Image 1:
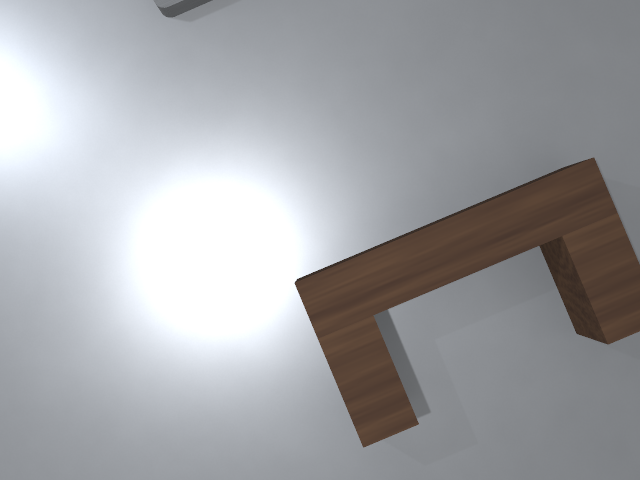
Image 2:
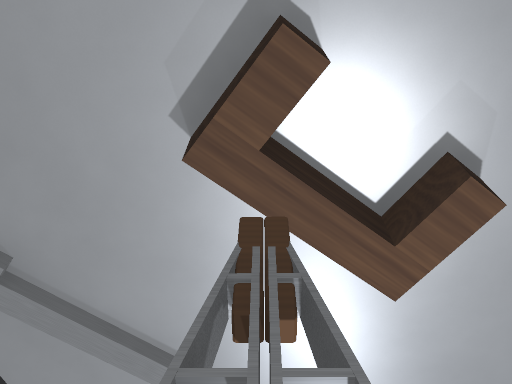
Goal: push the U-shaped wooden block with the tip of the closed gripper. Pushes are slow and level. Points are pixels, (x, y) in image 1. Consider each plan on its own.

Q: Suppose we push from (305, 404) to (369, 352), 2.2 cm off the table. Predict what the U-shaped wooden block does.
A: It slides along with almost no turn.

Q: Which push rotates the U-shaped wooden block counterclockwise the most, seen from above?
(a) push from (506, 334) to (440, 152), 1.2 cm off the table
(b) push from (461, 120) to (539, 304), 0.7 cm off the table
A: (a)

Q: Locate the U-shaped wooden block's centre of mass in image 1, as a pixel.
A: (461, 280)

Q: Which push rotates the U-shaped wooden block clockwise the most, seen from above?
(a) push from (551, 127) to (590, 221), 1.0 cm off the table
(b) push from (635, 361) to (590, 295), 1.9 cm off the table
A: (a)

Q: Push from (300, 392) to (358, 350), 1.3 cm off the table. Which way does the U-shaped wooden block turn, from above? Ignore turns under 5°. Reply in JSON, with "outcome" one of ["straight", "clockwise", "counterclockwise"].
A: {"outcome": "straight"}

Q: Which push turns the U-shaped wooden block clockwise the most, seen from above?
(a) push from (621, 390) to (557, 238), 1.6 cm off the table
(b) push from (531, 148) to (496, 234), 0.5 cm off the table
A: (b)
